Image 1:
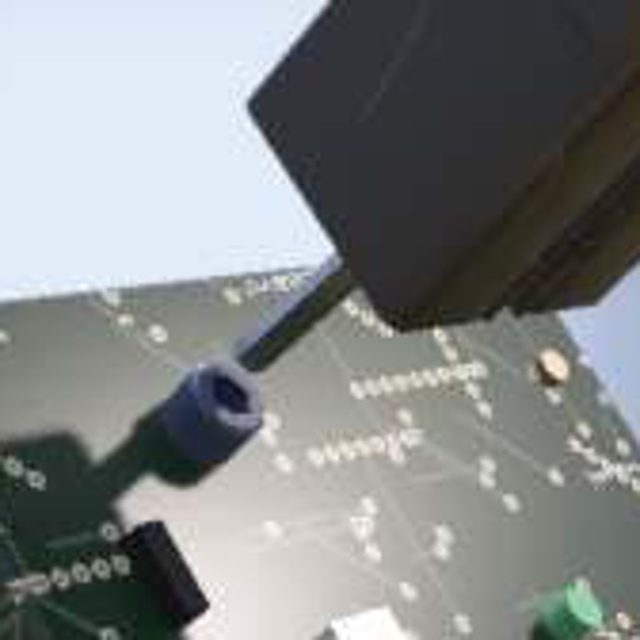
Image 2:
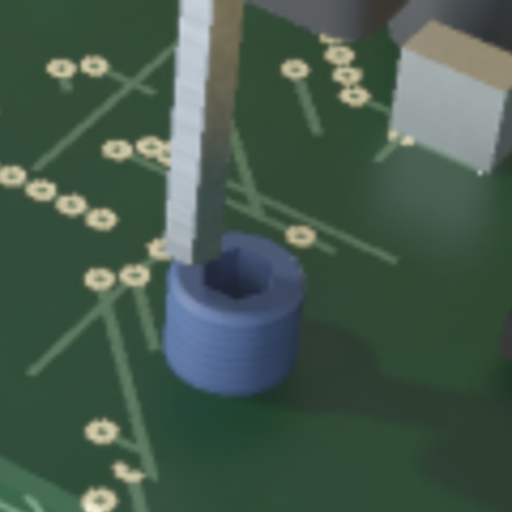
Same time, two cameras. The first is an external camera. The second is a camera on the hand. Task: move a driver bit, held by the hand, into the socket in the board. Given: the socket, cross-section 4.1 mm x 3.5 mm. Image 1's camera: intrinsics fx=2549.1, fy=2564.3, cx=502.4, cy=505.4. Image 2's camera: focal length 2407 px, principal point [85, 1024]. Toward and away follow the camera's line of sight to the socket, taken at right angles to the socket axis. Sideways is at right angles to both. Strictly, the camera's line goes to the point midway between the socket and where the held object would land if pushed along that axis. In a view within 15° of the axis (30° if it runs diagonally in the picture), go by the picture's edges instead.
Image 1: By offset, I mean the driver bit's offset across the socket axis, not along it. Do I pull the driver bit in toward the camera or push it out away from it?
Pull it in toward the camera, 2 mm.
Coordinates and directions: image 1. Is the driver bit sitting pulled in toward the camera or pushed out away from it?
Pushed out away from the camera, 2 mm.
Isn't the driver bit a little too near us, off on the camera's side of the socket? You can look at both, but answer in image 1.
No
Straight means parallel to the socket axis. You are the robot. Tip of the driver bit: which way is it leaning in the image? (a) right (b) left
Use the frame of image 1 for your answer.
b
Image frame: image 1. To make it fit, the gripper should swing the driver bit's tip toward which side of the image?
Right
